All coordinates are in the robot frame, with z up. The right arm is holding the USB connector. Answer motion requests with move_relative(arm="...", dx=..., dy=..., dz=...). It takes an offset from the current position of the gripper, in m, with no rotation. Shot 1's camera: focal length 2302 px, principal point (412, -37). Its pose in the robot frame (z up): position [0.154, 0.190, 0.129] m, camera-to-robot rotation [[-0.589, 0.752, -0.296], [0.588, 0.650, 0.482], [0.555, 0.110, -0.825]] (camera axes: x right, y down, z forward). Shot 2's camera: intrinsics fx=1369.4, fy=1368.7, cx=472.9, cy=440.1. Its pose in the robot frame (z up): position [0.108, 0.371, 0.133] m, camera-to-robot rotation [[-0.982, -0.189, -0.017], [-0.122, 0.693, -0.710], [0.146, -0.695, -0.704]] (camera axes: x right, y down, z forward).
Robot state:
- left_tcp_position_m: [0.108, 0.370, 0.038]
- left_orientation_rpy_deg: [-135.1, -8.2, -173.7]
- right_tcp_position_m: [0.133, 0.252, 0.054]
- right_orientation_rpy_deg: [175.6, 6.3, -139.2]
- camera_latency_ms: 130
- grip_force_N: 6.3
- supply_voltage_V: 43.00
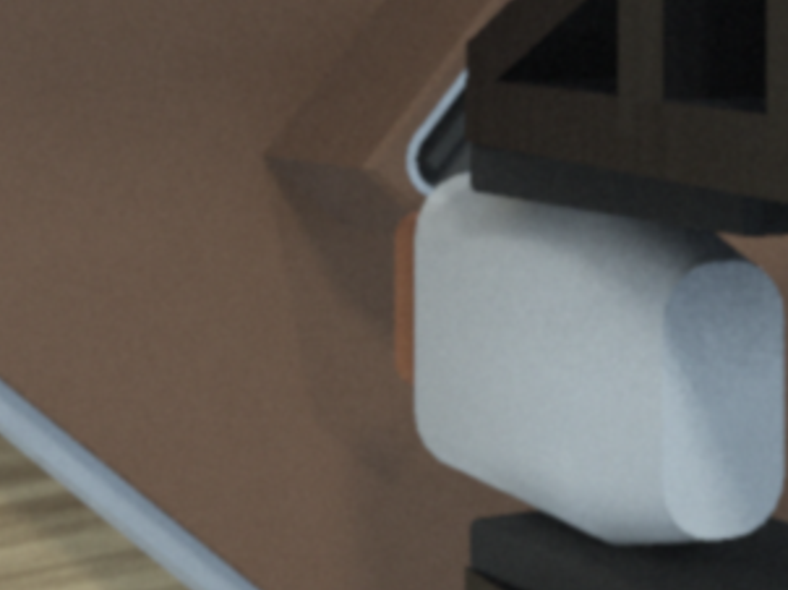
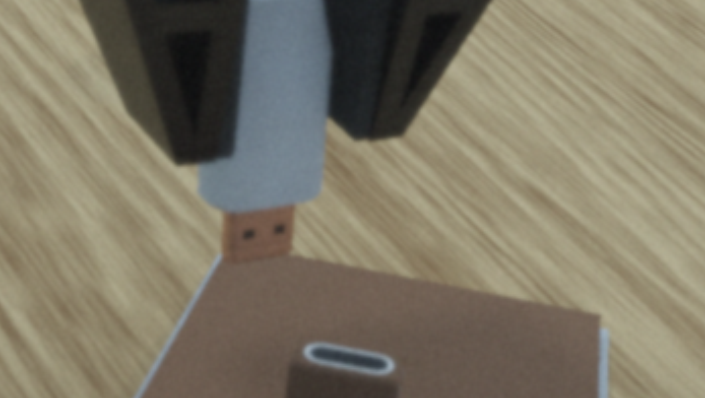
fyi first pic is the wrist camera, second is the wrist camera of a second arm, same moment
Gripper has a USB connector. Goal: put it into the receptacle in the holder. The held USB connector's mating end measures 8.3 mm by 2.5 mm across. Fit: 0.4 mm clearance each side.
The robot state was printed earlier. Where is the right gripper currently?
[0.133, 0.252, 0.054]

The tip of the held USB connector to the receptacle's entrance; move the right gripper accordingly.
move_relative(arm="right", dx=-0.011, dy=0.003, dz=-0.010)

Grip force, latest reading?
6.3 N

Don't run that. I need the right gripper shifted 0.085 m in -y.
move_relative(arm="right", dx=0.000, dy=-0.085, dz=0.000)
